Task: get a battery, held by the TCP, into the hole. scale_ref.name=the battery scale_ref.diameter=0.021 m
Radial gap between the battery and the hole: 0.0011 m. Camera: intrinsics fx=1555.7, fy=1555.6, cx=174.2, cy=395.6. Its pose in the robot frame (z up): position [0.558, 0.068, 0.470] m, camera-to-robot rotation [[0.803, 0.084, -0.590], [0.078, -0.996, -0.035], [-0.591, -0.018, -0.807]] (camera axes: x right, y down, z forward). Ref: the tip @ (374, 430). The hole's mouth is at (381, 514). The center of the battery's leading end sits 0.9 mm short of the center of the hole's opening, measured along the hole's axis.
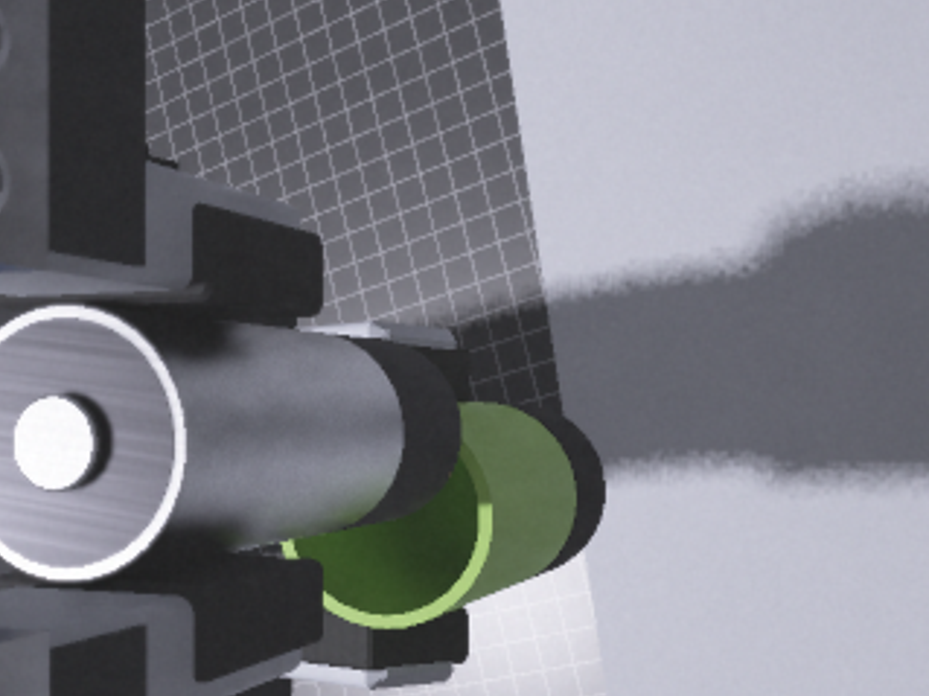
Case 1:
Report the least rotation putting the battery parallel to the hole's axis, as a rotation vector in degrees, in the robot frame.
[0, 0, 0]
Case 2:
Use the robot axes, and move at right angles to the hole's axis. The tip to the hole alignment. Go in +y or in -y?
-y
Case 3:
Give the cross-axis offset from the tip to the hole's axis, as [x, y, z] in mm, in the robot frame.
[1.4, -9.7, -0.2]
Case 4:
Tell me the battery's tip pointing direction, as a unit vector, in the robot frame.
[-0.17, 0.00, -0.99]
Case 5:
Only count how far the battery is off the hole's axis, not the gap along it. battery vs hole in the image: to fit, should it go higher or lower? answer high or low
low
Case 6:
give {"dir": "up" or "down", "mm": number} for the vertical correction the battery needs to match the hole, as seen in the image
{"dir": "down", "mm": 9.7}
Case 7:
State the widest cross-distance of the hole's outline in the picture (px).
202
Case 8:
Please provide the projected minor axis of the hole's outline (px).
189
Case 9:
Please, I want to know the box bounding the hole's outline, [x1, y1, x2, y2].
[288, 414, 479, 615]
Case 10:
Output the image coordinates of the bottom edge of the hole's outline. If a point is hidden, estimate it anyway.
(393, 615)
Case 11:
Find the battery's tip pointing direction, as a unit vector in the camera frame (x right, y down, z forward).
[0.45, 0.01, 0.89]
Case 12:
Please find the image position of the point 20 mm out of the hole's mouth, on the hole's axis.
(317, 526)
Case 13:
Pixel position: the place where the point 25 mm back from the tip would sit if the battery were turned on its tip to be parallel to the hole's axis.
(290, 433)
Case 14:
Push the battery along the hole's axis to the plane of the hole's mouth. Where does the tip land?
(376, 430)
